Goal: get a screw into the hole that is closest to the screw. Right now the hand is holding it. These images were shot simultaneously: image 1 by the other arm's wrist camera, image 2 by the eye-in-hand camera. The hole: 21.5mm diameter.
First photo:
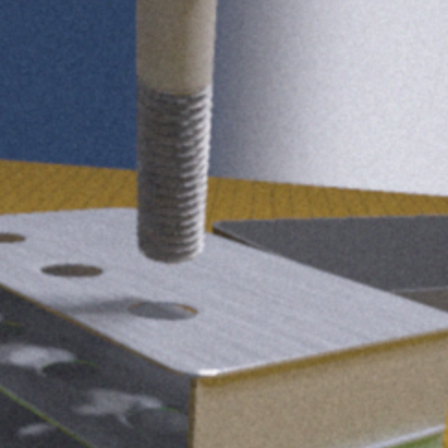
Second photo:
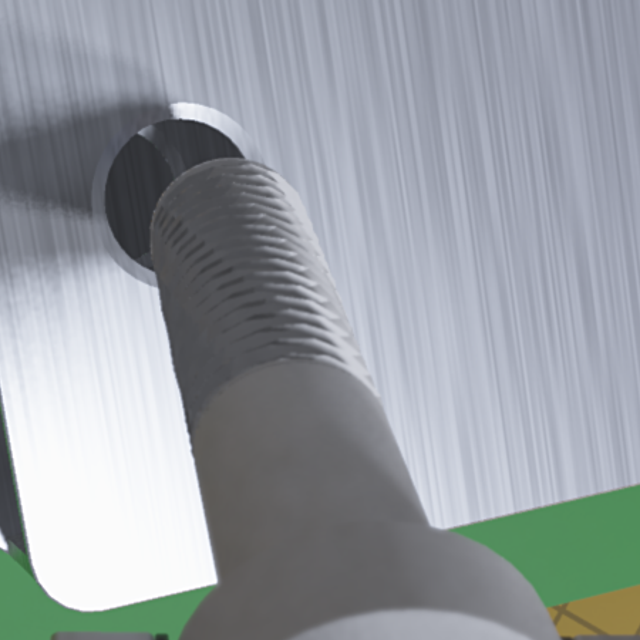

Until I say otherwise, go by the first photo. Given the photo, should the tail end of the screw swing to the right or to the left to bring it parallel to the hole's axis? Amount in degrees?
Right, 0.6°
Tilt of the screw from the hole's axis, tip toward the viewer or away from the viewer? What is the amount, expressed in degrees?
Away, 24.4°
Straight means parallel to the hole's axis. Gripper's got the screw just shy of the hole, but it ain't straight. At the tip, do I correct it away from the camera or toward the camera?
Toward
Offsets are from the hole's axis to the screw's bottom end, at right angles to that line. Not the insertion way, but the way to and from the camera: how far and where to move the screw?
4 mm farther from the camera
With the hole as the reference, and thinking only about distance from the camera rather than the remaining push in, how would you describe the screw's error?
Closer to the camera than the target
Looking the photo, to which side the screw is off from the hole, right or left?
Right
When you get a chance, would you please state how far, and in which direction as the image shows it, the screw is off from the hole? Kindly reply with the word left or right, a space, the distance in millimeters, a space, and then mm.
right 1 mm
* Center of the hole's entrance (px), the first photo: x=163, y=308
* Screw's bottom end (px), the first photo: x=169, y=246
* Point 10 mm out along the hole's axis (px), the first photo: x=164, y=276
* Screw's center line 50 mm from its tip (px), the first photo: x=174, y=91
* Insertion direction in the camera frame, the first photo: [-0.08, 0.93, 0.37]
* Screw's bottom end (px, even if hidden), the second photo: x=226, y=228
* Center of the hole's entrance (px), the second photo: x=181, y=197
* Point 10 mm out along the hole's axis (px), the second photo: x=205, y=198
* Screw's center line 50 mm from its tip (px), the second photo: x=283, y=421
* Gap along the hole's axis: 20 mm
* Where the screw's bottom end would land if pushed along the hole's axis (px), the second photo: x=178, y=225
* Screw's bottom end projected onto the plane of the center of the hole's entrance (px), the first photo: x=167, y=311
